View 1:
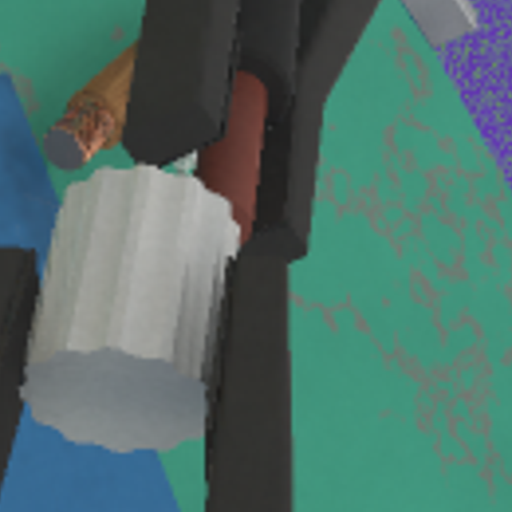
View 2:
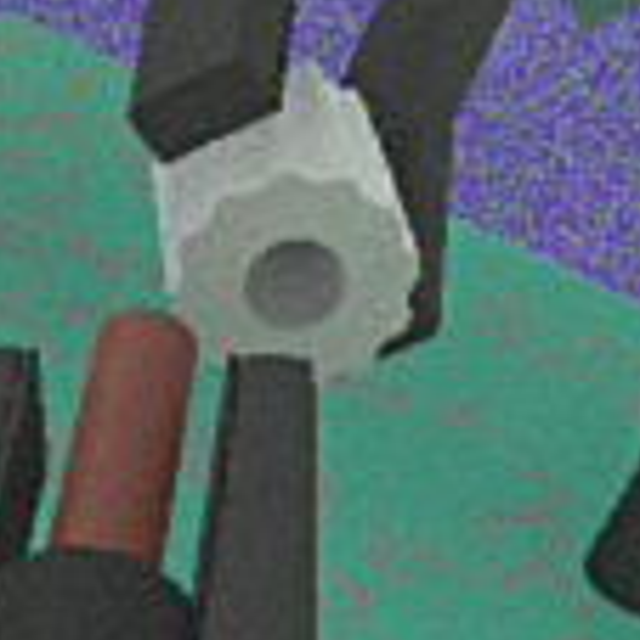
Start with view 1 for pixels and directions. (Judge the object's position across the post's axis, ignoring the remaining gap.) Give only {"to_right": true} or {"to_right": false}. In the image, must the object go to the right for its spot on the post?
{"to_right": true}

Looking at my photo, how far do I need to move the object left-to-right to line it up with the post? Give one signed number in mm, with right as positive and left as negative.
+6.7 mm

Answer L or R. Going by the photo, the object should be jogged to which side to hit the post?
R

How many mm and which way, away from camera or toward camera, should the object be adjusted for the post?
6.0 mm away from the camera.

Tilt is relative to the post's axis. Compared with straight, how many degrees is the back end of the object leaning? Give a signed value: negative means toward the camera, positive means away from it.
+15°

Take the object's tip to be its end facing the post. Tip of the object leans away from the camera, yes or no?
No
